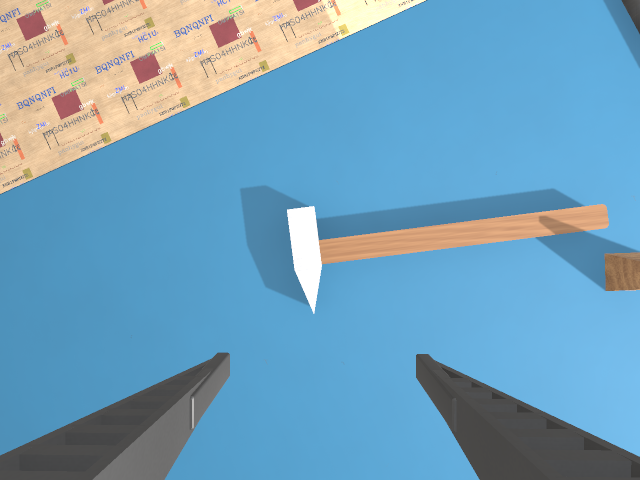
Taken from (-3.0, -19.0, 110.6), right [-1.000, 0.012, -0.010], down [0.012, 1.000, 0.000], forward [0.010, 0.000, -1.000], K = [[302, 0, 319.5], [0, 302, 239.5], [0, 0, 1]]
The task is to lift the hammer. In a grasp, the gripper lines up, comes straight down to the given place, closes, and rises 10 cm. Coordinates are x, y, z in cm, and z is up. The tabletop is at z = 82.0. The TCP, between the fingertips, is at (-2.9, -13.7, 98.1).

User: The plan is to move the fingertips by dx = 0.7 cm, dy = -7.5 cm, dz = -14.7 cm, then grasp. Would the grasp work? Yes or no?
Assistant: Yes

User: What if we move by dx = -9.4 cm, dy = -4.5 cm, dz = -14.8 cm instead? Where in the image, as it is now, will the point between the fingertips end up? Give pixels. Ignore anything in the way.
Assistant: (426, 246)

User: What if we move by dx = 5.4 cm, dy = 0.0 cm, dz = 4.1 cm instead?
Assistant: (132, 426)

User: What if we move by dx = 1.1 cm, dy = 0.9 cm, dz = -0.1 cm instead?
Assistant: (297, 386)

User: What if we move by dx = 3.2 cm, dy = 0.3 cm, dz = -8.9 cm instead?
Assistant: (278, 317)

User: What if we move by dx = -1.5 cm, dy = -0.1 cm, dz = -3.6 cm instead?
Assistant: (350, 335)

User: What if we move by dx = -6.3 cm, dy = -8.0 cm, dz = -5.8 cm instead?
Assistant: (425, 193)

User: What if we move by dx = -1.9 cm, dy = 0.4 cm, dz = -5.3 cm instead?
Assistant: (355, 334)

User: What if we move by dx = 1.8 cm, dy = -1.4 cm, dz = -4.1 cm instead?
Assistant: (289, 308)
